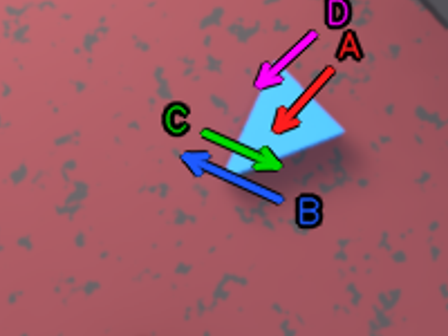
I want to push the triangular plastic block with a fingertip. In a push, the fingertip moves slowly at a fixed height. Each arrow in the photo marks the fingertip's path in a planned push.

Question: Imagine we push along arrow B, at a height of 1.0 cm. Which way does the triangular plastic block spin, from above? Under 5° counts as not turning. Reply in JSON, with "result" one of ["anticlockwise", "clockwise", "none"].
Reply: {"result": "clockwise"}
